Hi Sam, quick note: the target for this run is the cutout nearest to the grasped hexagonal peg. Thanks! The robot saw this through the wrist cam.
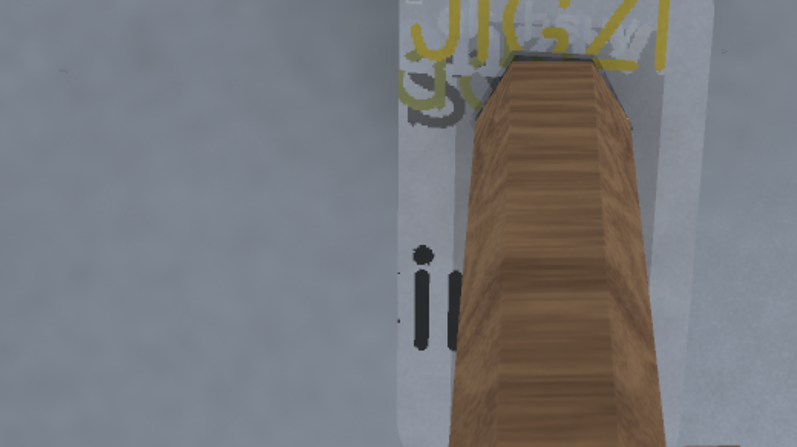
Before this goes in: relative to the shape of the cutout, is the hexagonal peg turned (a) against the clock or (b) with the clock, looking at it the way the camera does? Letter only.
a
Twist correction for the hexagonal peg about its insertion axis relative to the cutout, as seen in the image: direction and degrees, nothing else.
clockwise 3.3°
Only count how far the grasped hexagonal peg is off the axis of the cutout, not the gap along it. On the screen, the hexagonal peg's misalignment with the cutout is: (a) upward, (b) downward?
(a) upward
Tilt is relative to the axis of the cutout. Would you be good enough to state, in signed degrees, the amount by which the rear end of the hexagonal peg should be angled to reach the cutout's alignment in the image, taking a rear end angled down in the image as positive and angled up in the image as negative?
-17.6°
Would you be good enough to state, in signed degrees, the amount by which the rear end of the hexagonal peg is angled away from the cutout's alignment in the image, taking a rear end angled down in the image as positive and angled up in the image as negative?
+17.6°
